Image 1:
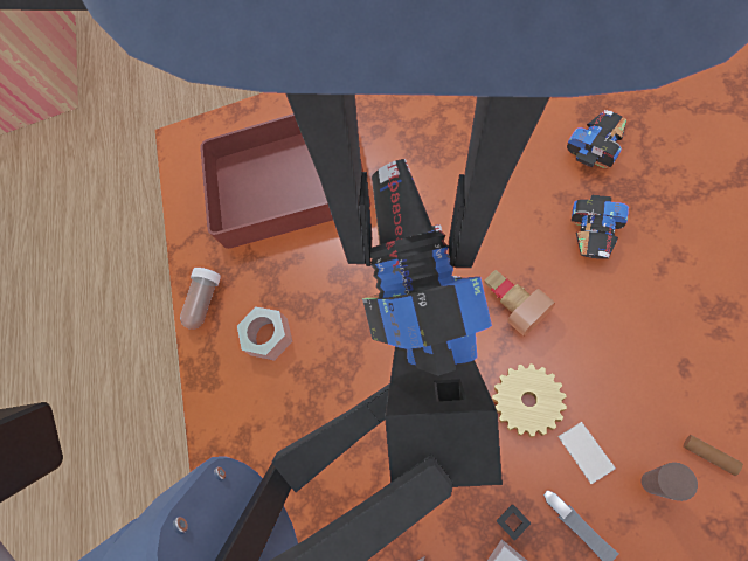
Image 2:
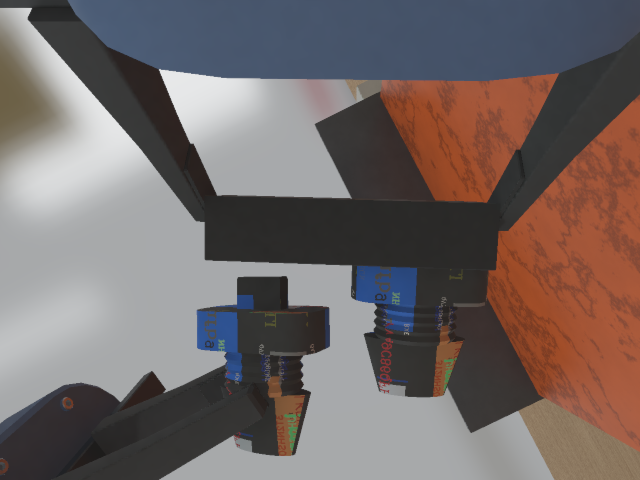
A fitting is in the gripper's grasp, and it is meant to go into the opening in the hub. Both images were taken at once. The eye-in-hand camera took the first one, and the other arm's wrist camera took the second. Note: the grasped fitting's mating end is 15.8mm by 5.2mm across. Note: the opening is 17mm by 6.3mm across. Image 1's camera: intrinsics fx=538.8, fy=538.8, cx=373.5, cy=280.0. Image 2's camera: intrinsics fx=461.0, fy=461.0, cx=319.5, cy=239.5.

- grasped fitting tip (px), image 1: (435, 369)
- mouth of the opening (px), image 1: (449, 389)
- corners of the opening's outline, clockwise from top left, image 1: (436, 381), (458, 379), (463, 398), (438, 400)
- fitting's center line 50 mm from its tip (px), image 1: (391, 185)
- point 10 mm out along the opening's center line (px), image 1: (446, 353)
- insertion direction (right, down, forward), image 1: [0.09, 0.99, 0.10]
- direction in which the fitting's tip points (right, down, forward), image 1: [0.23, 0.97, 0.03]
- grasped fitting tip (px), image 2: (262, 276)
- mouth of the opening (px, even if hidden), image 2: (273, 254)
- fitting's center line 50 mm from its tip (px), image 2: (264, 435)
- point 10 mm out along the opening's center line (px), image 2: (273, 285)
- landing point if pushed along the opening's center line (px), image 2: (262, 255)
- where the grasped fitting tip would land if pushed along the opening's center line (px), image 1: (437, 393)
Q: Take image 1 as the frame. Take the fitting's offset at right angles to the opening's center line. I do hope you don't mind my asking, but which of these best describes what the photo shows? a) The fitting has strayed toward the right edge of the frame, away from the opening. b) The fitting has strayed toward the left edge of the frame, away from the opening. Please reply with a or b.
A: b
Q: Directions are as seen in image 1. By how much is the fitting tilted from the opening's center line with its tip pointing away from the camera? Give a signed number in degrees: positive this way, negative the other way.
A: -3
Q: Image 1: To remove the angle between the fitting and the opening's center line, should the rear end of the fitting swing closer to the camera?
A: yes
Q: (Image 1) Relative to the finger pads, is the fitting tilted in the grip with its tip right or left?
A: right
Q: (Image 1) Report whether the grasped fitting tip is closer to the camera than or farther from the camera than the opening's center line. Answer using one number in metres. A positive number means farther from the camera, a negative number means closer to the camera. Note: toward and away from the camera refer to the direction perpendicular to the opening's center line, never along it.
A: -0.0032
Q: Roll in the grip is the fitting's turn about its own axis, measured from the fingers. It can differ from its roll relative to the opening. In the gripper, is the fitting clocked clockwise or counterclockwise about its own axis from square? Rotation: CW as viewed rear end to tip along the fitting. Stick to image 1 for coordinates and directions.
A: counterclockwise
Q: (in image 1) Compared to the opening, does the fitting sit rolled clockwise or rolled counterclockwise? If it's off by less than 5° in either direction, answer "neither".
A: counterclockwise
